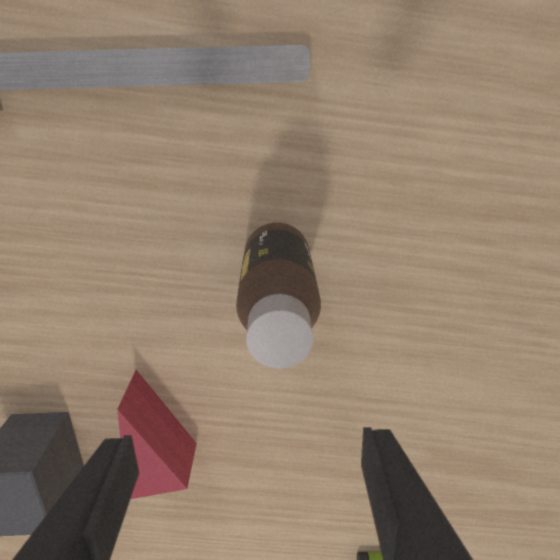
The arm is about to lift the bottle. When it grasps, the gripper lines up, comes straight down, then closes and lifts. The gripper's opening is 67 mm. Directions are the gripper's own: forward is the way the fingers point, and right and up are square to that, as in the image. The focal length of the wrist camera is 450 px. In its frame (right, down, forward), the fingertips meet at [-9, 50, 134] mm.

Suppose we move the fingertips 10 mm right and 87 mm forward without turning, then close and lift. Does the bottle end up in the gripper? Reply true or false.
true

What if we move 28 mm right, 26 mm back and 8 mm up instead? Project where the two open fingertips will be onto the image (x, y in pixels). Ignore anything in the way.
[219, 504] and [500, 495]

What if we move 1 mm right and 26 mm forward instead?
[160, 397] and [351, 390]
